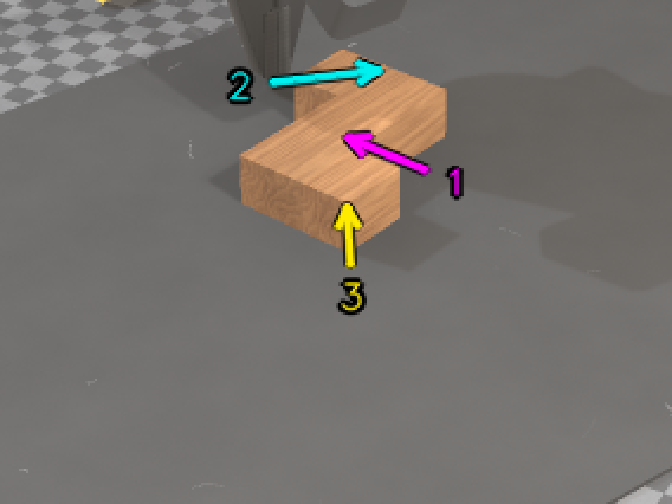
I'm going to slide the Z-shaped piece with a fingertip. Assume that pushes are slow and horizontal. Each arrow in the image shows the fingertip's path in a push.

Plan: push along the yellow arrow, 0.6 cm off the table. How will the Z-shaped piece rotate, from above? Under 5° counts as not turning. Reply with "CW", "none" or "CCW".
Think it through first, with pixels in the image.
The push goes from [350, 264] to [347, 207].
In the image, it goes mostly up.
The center of mass is at [345, 145]. Projected to the push's height, it's at [345, 155].
The push's line passes through the center of mass.
Pushing up, through the center of mass, slides it with almost no turn.
Answer: none
